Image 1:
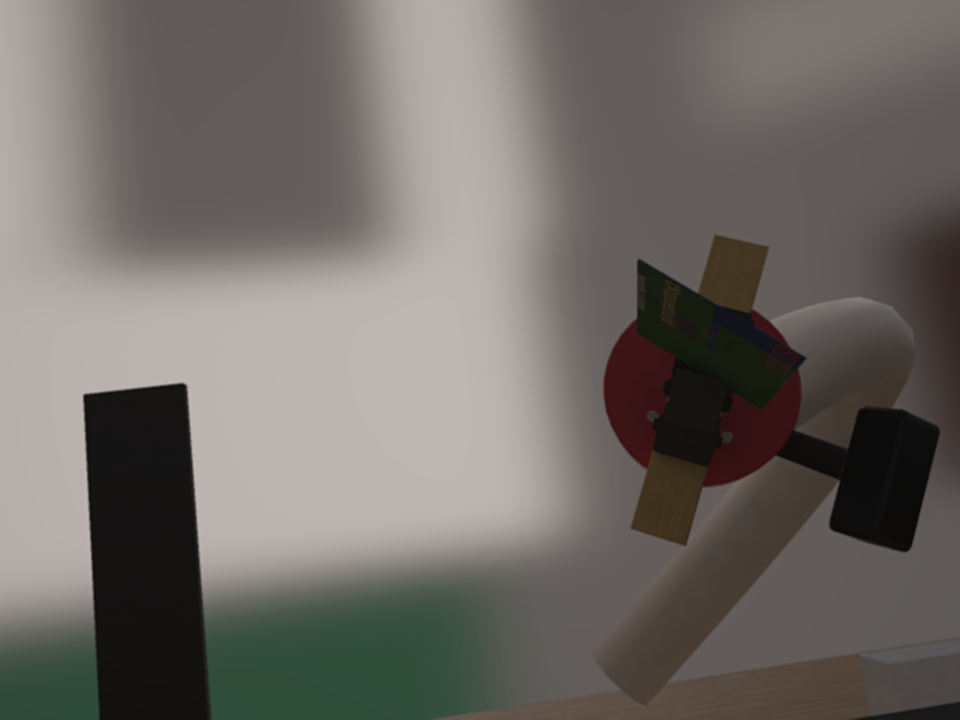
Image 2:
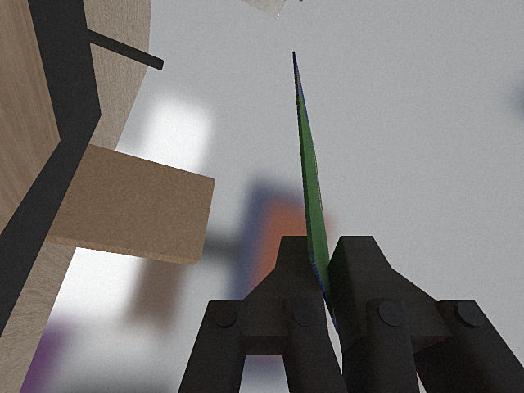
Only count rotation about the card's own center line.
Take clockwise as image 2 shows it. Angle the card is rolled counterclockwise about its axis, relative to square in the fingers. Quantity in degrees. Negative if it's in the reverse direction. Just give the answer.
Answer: +17
